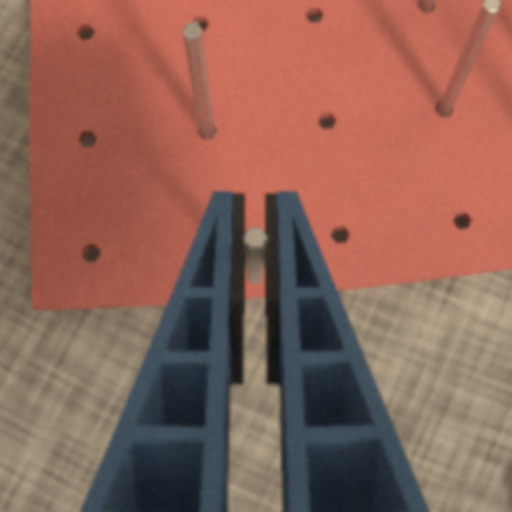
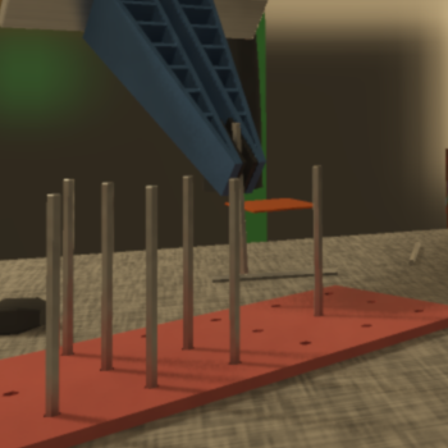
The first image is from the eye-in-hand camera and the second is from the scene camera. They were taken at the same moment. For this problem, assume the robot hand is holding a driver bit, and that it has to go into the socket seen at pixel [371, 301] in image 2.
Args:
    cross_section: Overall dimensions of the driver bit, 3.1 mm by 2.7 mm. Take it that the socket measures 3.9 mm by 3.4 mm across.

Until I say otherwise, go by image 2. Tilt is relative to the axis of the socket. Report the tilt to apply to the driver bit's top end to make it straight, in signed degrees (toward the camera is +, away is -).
+4°
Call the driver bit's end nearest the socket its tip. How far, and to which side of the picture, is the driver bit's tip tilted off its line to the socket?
3° to the right
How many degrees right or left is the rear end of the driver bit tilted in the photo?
3° left.
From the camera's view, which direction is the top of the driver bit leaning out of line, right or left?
Left
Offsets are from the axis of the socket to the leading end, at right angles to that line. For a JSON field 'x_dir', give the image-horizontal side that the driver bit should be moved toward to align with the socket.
right
